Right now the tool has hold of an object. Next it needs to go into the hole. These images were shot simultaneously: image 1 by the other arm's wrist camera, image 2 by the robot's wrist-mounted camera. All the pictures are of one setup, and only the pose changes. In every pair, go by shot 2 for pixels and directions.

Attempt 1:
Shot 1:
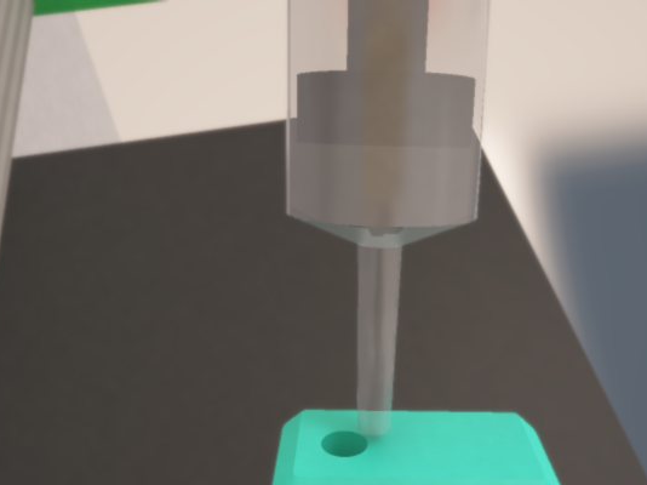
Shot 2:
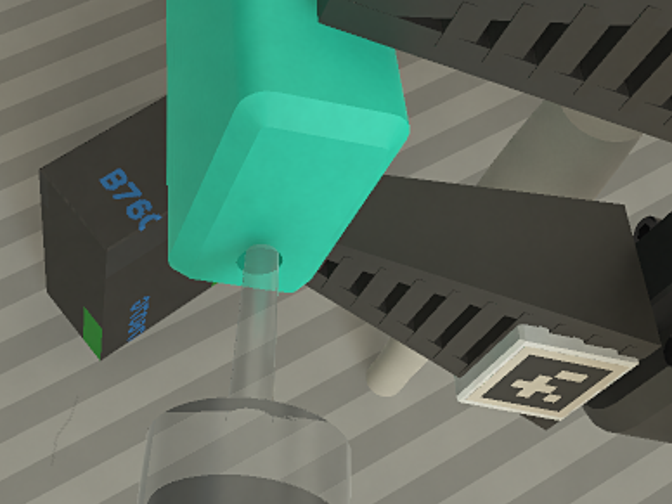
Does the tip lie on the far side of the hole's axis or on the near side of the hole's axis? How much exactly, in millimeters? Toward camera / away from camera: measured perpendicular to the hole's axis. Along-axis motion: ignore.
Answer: 3.1 mm to the near side
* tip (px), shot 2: (262, 254)

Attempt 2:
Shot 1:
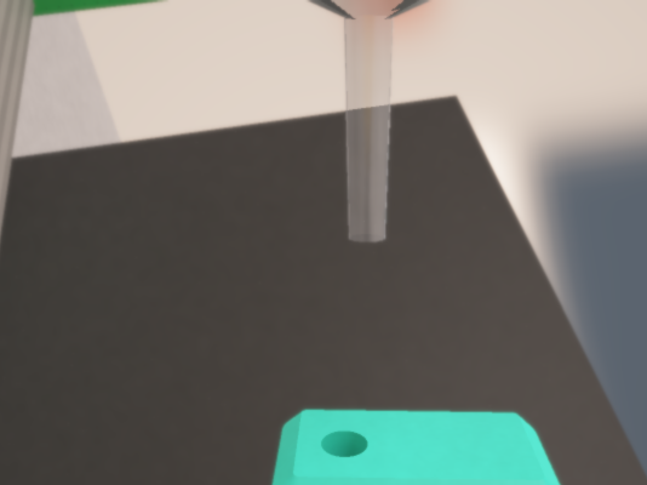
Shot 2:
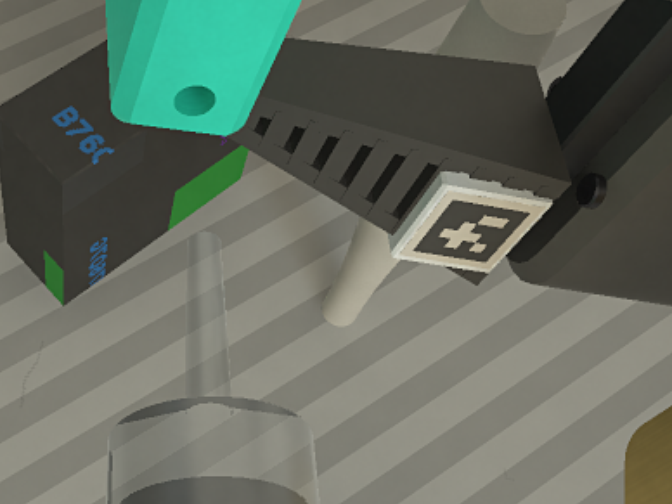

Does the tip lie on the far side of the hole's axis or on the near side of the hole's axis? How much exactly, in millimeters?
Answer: 2.3 mm to the near side
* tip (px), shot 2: (203, 241)

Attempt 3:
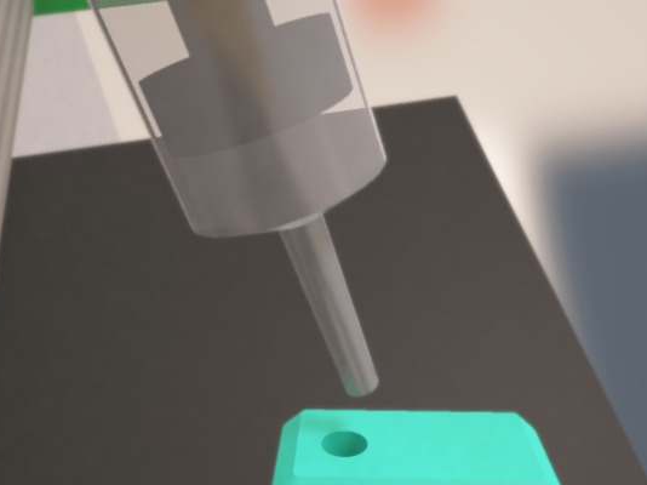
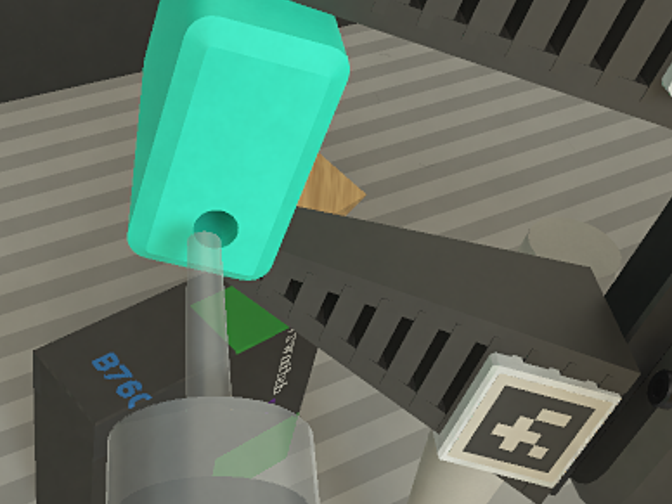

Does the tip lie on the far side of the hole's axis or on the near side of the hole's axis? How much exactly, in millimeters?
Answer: 2.3 mm to the near side
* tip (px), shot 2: (203, 241)

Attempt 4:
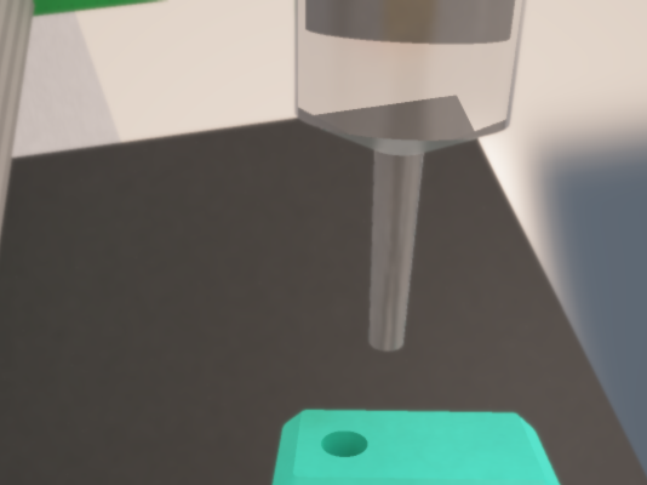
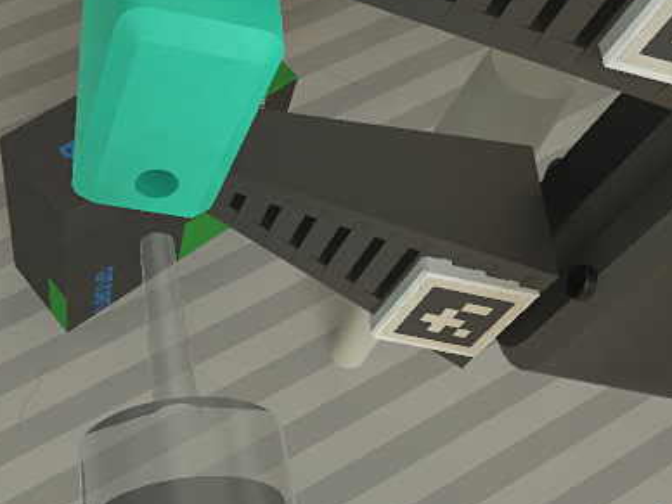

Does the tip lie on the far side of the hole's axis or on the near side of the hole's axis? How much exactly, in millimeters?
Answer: 4.1 mm to the near side
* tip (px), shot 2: (156, 242)

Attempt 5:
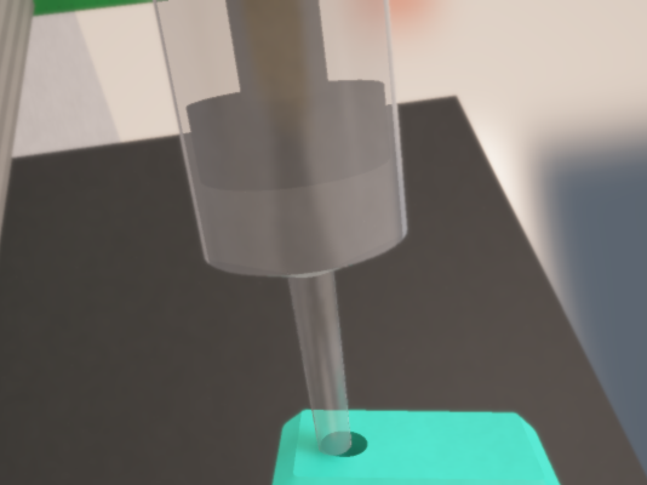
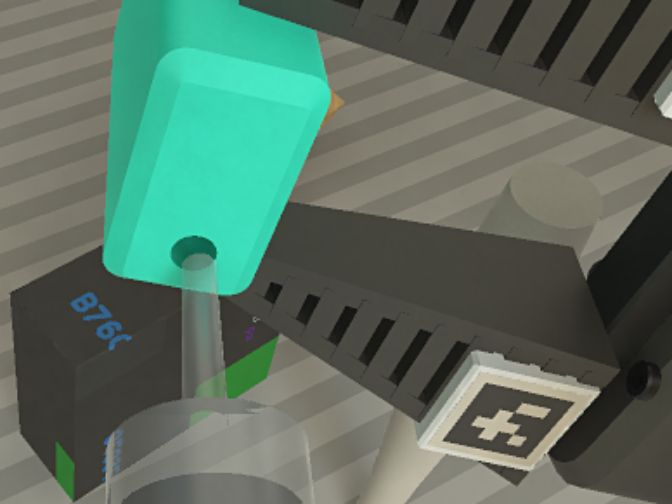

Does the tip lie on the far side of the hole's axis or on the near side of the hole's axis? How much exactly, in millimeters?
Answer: 1.2 mm to the far side
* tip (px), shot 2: (199, 264)
